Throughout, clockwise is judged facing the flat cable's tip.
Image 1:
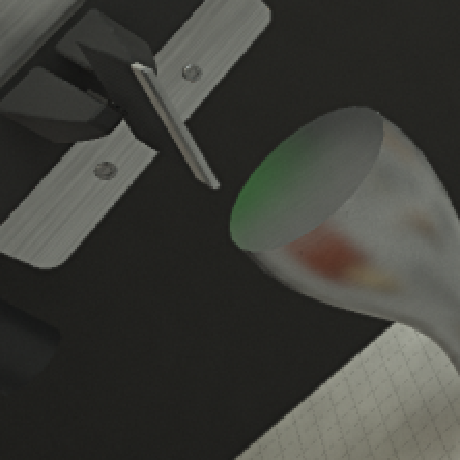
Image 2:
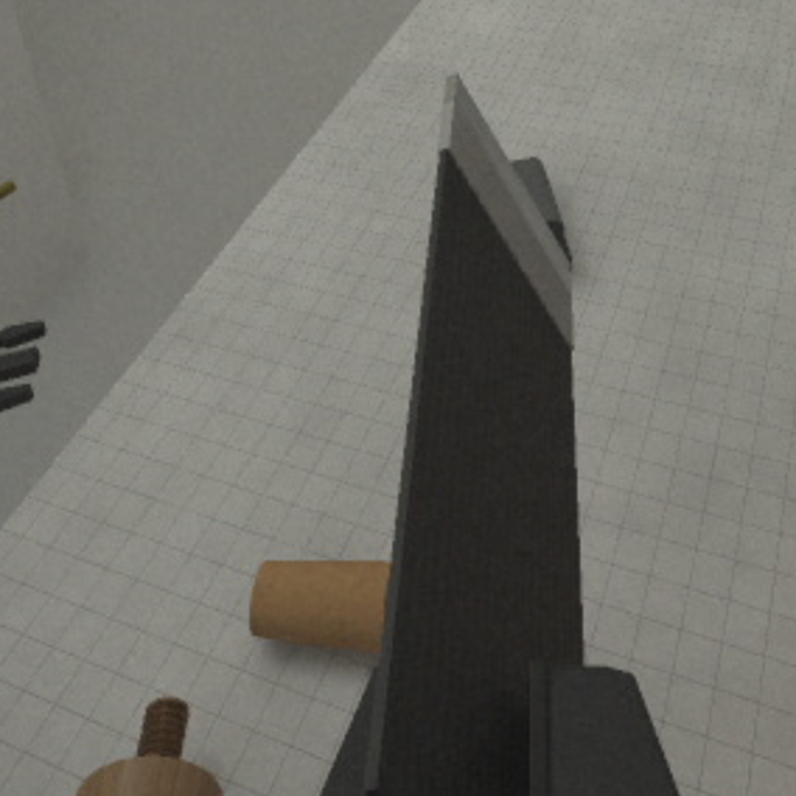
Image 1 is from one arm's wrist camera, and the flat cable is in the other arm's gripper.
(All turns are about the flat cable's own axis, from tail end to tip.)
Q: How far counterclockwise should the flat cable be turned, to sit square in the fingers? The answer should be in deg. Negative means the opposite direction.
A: 26
